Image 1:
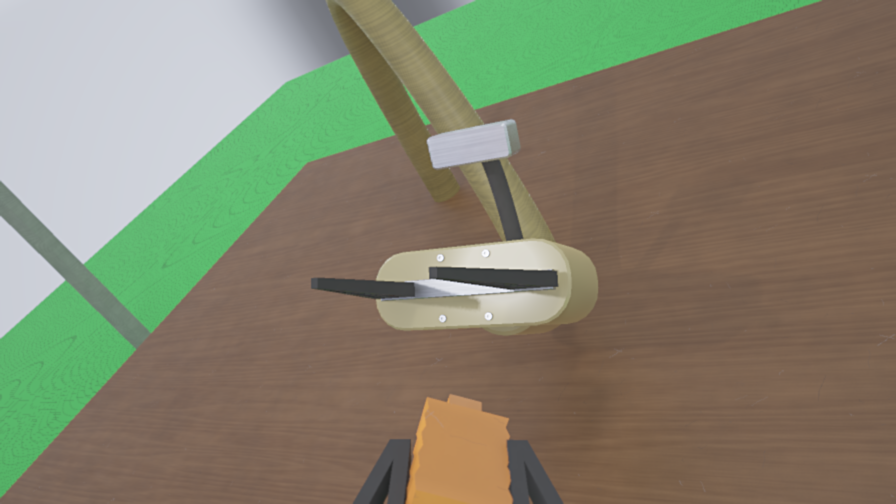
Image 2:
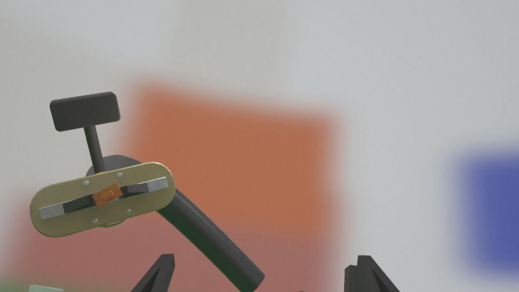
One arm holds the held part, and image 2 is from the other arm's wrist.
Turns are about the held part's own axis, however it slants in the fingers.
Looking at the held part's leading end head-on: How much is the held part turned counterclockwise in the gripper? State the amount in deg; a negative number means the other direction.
15

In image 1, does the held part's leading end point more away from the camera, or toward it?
away

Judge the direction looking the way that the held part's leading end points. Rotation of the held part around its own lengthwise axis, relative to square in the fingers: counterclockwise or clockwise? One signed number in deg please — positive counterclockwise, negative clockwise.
-15
